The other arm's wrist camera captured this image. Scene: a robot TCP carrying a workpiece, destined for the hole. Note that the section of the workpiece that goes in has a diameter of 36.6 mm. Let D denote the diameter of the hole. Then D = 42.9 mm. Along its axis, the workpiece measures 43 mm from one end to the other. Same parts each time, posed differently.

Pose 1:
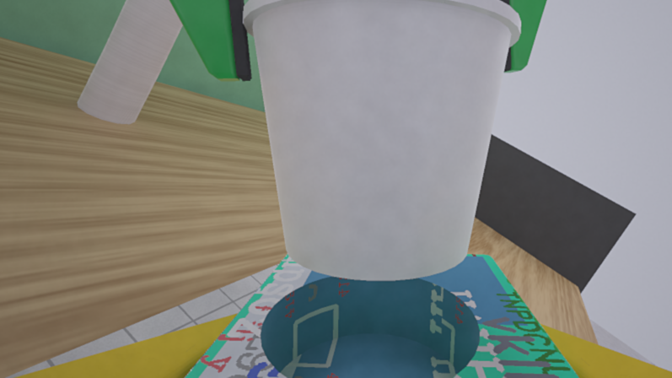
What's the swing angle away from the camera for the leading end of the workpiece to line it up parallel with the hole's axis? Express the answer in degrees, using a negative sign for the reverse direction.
0

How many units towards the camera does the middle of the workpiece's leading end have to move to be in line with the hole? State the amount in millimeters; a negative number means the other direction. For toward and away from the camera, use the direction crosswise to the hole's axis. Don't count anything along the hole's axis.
2.3
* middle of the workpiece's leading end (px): [378, 241]
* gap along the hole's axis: 15.0 mm

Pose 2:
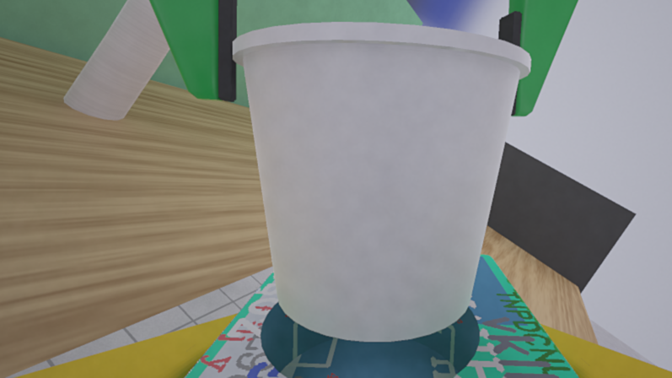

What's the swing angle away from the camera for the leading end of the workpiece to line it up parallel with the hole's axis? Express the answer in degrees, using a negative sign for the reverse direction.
0

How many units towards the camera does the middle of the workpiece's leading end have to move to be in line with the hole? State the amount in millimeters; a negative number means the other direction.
-2.3
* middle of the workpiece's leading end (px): [375, 283]
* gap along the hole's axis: 8.0 mm

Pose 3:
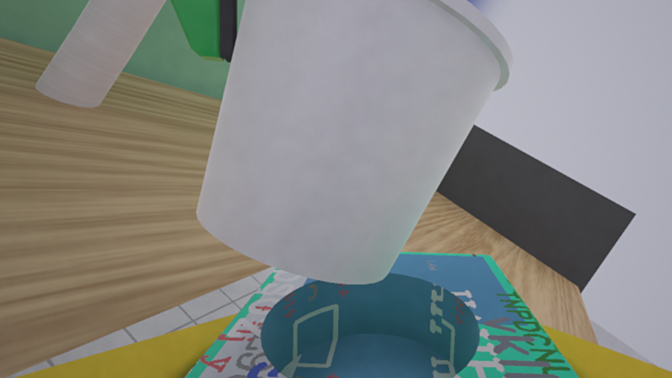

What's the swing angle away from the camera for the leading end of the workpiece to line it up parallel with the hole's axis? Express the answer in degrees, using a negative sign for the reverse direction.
3

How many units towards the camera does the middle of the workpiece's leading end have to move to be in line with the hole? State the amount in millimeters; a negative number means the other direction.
-1.0
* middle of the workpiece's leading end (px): [299, 235]
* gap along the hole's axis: 17.6 mm

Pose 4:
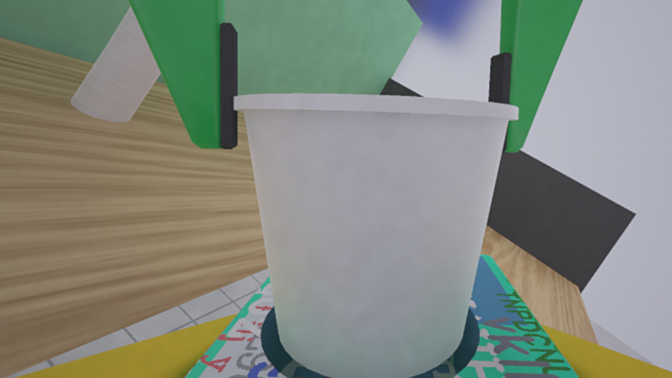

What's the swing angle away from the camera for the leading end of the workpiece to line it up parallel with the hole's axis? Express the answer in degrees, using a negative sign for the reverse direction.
0

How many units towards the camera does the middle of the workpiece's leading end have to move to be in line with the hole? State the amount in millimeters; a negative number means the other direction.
0.0
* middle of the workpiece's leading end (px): [372, 316]
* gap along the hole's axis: 0.1 mm

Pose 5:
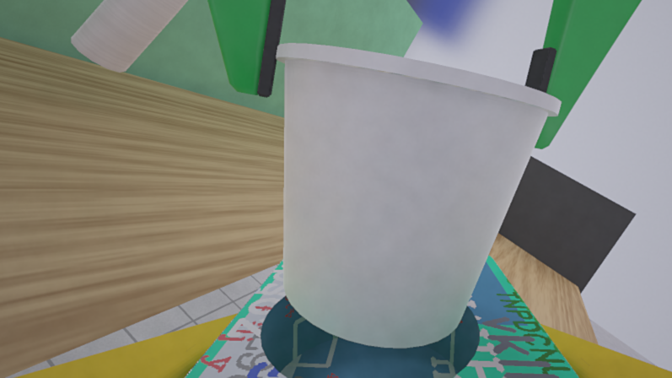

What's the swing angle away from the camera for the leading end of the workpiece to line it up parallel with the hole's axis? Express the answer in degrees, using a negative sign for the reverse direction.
-3

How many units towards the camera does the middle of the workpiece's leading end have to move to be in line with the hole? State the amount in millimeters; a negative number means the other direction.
1.4
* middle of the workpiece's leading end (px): [374, 285]
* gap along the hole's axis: 6.0 mm

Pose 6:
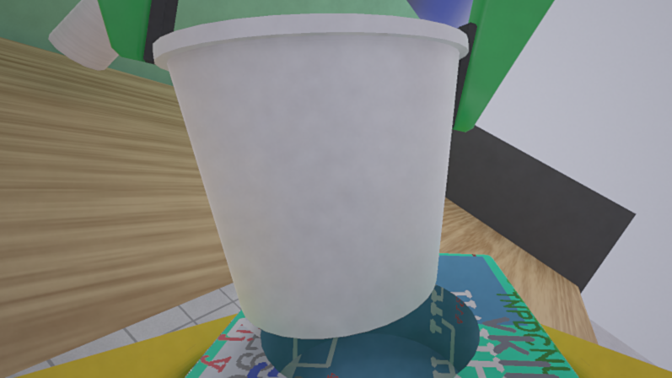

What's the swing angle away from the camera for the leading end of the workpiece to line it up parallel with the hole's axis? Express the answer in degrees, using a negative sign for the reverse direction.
-2

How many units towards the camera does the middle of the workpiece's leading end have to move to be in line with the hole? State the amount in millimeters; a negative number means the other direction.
-1.9
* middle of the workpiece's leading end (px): [342, 277]
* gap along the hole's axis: 9.1 mm

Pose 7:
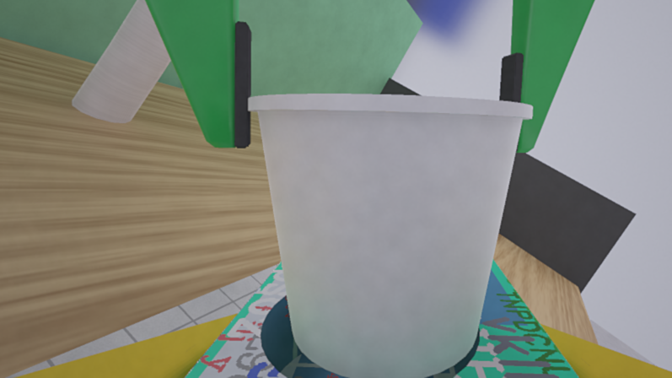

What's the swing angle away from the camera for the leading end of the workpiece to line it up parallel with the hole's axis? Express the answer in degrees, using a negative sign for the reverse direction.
0
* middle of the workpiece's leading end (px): [385, 315]
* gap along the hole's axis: 0.3 mm

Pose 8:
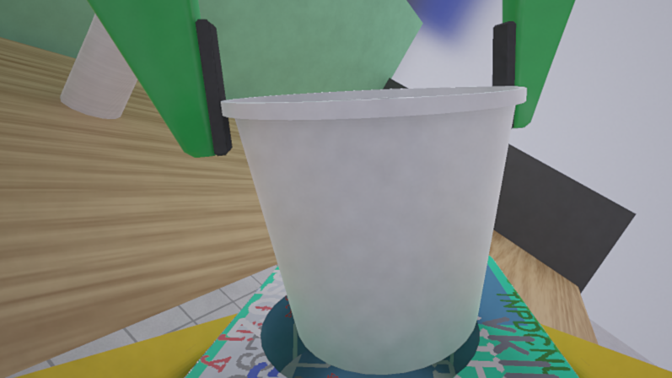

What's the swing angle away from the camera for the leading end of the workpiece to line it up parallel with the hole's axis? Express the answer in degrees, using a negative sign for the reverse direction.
-7

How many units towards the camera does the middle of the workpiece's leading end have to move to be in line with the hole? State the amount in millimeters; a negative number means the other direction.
1.0
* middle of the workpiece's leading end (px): [387, 301]
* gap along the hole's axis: 2.7 mm
